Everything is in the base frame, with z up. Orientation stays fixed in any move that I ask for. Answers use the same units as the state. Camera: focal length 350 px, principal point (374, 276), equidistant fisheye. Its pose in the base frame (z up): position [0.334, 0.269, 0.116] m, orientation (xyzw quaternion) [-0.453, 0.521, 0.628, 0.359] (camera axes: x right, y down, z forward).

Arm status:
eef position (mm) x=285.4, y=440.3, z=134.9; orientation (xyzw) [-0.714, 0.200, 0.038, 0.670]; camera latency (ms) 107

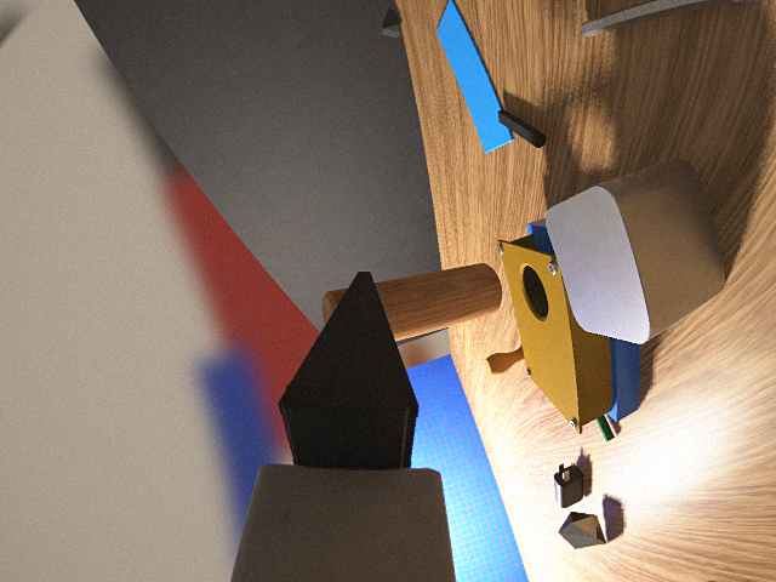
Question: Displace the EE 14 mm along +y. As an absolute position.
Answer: x=285.4, y=454.3, z=134.9
